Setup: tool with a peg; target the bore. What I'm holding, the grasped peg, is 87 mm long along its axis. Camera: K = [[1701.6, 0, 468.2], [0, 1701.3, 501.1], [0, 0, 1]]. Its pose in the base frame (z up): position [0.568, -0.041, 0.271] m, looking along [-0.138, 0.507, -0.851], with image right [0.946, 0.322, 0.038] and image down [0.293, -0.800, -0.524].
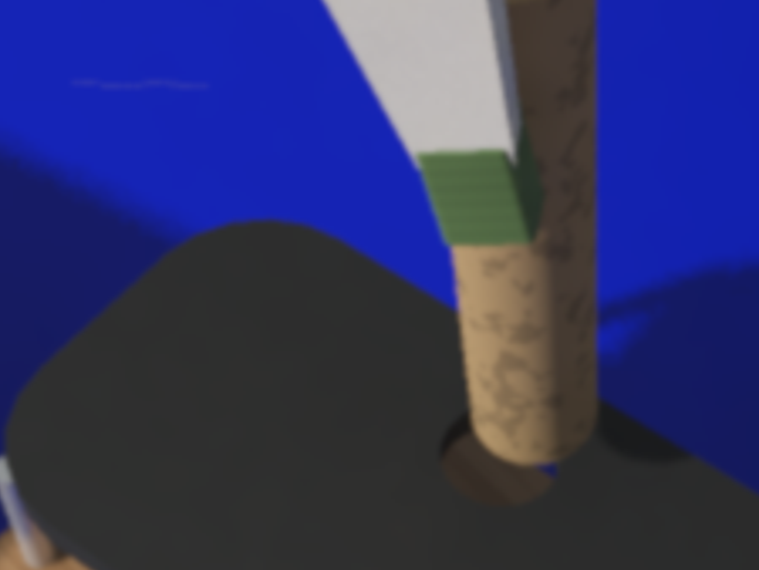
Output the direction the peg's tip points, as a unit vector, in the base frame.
[0.08, 0.08, -0.99]

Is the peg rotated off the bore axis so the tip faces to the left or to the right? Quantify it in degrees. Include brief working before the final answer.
Tip at (534, 410)
50 mm back along its center line: (520, 181)
If it were straight, that would be at (565, 163)
The difference has a component of 42.0 px to the left
At about 8.71 px/mm, that's 42.0 / 8.71 = 4.8 mm
Its top leans asin(4.8 / 50) = 6° that way, so its tip points to the right
Answer: right, 6°

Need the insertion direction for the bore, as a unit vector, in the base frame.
[0.00, 0.00, -1.00]

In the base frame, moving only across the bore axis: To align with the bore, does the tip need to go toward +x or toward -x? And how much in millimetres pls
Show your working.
Move to the right ≈ -4.2 mm, along [0.98, 0.22, 0.00]
Move away from the viewer ≈ 0.1 mm, along [-0.22, 0.98, 0.00]
x: -4.2 × 0.98 + 0.1 × -0.22 = -4.1 mm
Answer: -x, 4.1 mm

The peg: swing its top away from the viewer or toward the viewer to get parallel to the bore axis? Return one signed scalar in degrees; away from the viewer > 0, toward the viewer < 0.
4

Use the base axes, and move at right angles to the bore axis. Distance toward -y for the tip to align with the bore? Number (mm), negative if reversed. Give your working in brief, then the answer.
Move to the right ≈ -4.2 mm, along [0.98, 0.22, 0.00]
Move away from the viewer ≈ 0.1 mm, along [-0.22, 0.98, 0.00]
y: -4.2 × 0.22 + 0.1 × 0.98 = -0.8 mm
Answer: 0.8

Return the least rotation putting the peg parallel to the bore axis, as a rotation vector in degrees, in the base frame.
[-5, 5, 0]
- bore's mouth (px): (500, 454)
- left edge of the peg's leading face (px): (472, 407)
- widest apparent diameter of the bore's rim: 121 px
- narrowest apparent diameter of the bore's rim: 101 px
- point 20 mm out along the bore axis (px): (508, 374)
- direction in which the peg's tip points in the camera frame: [0.07, 0.48, 0.88]
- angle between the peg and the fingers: 10°
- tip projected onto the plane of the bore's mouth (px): (528, 458)
